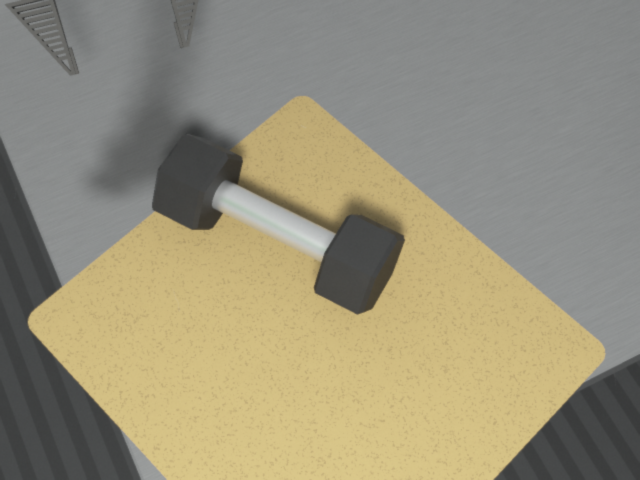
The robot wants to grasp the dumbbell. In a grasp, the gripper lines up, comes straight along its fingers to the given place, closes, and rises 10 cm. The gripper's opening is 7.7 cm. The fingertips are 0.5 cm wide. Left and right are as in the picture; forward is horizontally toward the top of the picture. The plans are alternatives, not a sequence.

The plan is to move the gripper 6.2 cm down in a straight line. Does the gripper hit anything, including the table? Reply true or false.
false

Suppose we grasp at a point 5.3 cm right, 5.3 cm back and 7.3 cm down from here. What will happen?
It slips out as the fingers close.

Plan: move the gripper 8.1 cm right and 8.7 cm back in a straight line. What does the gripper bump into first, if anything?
Nothing
